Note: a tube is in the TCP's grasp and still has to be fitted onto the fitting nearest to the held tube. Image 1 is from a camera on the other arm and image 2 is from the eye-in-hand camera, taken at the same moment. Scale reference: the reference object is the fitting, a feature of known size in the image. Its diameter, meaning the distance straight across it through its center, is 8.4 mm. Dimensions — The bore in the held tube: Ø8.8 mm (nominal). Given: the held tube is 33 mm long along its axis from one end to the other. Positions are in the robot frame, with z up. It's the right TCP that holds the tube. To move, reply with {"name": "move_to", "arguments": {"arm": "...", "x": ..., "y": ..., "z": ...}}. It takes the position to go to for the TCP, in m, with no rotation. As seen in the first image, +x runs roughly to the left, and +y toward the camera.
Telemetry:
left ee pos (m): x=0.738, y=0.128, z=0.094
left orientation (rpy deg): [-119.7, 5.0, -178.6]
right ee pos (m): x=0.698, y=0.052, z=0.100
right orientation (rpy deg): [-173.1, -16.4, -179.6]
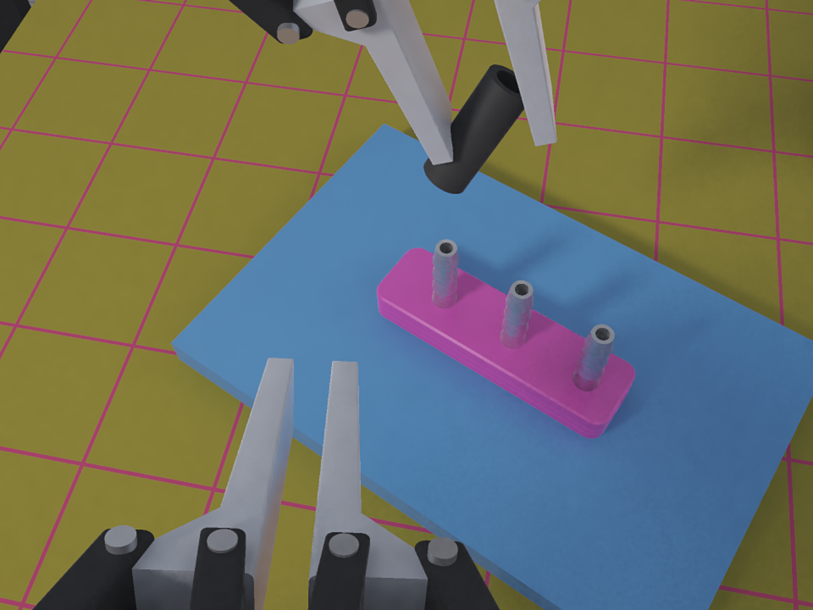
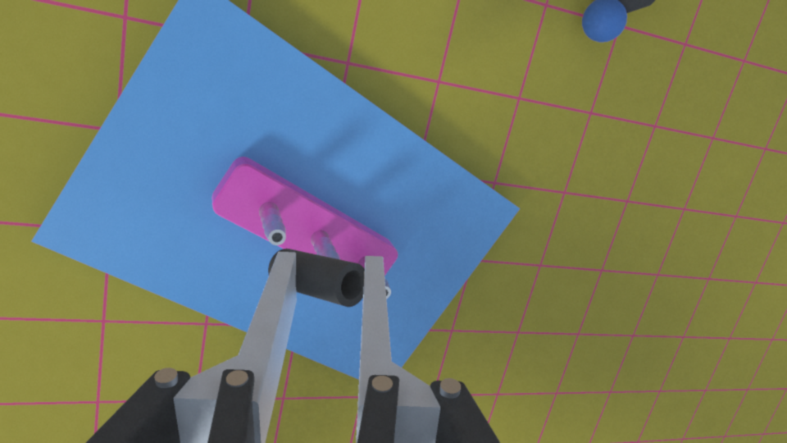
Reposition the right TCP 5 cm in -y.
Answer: {"name": "move_to", "arguments": {"arm": "right", "x": 0.698, "y": 0.002, "z": 0.100}}
